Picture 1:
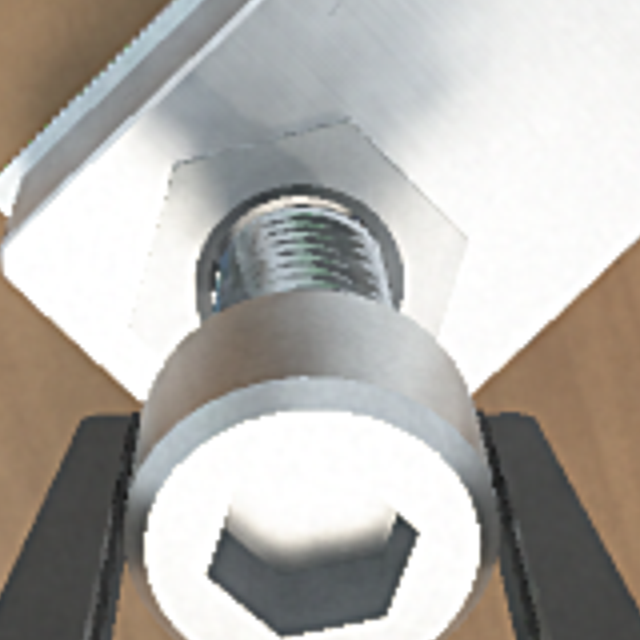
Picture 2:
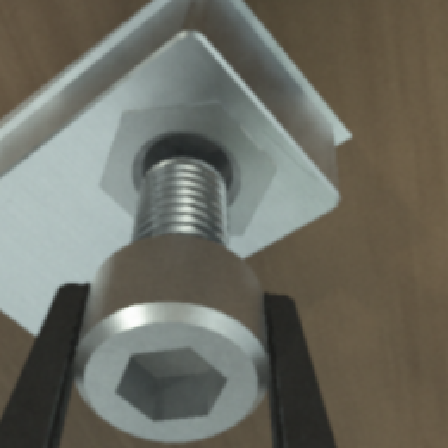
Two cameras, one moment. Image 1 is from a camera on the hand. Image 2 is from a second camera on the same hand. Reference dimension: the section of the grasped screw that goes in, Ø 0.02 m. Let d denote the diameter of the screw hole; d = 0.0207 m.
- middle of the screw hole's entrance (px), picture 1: (299, 286)
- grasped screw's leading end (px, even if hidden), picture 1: (303, 282)
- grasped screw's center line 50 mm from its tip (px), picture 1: (311, 516)
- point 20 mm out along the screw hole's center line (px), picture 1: (317, 349)
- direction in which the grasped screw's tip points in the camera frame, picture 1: [0.00, -0.21, 0.98]
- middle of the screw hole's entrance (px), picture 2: (186, 178)
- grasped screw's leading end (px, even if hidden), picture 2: (183, 193)
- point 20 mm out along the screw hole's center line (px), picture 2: (174, 235)
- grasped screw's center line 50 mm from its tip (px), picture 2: (172, 358)
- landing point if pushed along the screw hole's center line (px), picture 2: (185, 184)
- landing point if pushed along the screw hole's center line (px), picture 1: (300, 272)

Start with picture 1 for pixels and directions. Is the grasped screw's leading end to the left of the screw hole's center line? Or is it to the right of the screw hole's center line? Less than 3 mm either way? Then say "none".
none

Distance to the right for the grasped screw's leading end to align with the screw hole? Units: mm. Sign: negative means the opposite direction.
-1

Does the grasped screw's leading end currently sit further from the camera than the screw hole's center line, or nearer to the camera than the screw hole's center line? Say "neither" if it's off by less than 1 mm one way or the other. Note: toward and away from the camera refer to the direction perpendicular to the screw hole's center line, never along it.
nearer

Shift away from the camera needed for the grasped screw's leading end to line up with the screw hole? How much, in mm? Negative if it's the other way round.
2

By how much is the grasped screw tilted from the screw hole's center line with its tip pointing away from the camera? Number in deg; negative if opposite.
-3

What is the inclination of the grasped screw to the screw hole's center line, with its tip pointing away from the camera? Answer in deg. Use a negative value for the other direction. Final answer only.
-3

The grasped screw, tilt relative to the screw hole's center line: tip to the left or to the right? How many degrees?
right, 5 degrees

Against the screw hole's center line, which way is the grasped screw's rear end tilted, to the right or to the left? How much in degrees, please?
left, 5 degrees
